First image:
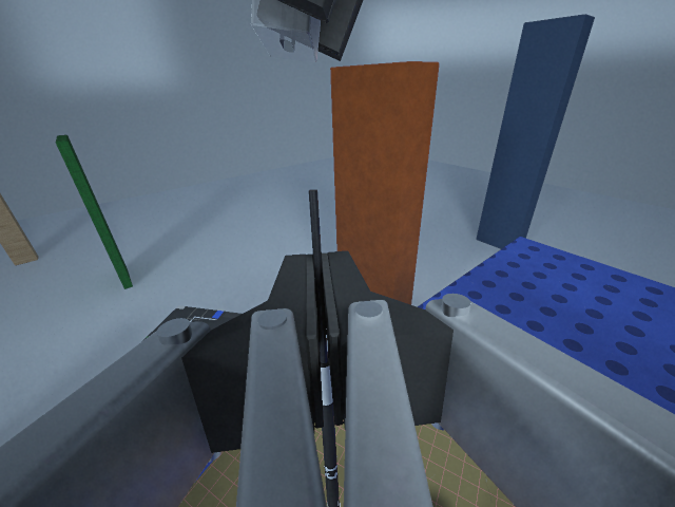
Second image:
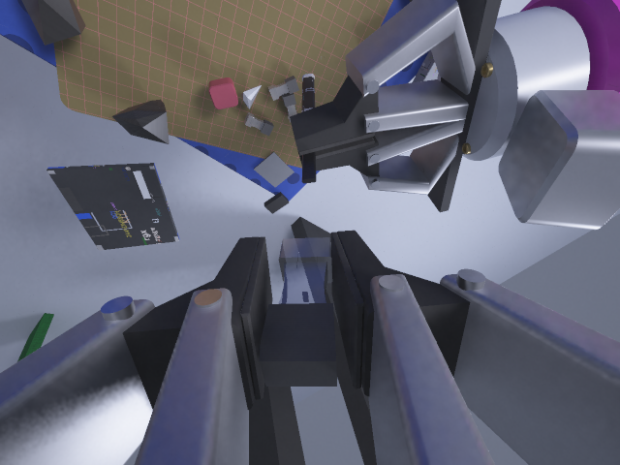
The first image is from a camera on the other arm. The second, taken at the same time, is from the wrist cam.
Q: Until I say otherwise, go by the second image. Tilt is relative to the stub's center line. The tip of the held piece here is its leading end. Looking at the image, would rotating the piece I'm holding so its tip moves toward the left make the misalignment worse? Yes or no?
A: No

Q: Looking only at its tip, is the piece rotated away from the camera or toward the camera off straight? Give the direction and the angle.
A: Away from the camera, 9°

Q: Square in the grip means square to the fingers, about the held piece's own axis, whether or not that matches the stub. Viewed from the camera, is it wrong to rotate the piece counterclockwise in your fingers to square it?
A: Yes

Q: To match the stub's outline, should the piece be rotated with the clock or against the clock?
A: against

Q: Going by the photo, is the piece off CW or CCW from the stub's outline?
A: It's off 4° CW.

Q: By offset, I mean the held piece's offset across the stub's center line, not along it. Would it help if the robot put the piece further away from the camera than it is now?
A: No

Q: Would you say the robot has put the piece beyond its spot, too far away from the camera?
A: Yes

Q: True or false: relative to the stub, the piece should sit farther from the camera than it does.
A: False
